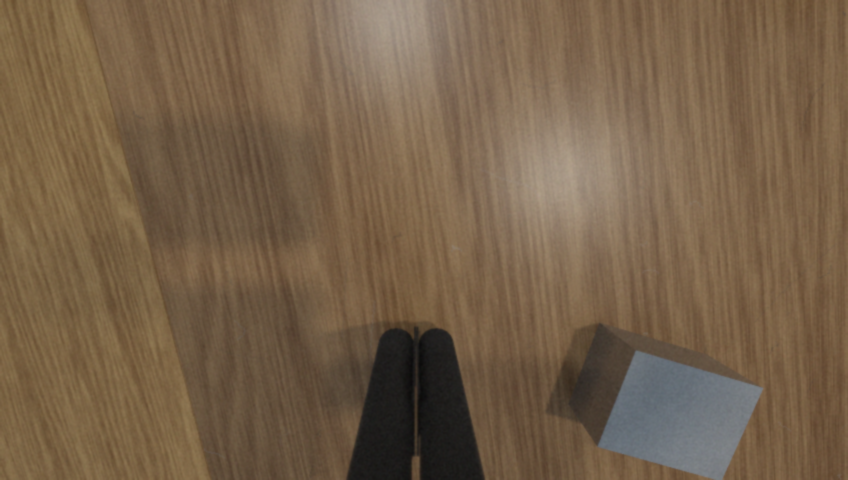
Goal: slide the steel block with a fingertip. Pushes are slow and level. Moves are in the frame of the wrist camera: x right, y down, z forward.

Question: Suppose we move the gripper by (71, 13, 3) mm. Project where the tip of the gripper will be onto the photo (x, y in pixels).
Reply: (628, 385)

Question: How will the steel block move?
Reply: It slides along with almost no turn.

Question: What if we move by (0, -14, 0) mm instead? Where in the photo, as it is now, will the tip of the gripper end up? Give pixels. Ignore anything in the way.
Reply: (416, 306)
